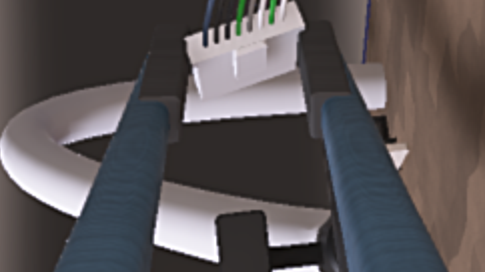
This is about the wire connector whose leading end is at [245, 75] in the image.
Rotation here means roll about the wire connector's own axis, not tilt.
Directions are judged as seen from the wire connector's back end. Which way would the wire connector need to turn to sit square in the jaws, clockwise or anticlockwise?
Clockwise
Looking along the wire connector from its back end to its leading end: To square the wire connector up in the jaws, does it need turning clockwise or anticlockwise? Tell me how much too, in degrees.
18.8° clockwise
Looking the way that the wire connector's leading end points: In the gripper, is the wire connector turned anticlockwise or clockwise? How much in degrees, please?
18.8° anticlockwise
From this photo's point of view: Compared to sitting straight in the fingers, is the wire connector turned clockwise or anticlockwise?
Anticlockwise
